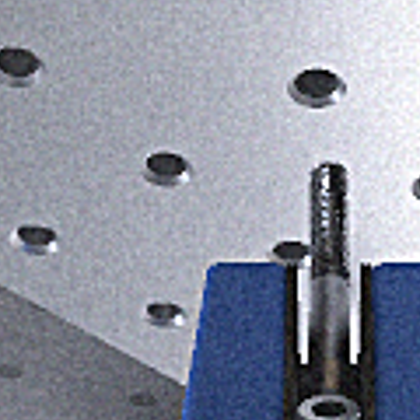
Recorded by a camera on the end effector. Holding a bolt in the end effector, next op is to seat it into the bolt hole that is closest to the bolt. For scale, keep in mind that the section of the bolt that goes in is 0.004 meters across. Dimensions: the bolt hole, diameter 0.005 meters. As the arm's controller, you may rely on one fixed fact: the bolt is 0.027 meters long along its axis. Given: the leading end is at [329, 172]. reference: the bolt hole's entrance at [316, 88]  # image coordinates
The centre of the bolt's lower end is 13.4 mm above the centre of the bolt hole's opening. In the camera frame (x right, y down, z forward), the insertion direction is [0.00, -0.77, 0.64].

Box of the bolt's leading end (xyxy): [310, 160, 348, 184]
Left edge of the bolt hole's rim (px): [294, 88]
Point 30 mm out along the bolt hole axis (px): [314, 319]
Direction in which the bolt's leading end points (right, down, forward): [0.00, -0.77, 0.64]
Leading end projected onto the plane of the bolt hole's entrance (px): [329, 76]
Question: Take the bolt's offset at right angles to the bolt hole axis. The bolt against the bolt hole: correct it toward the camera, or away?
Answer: away
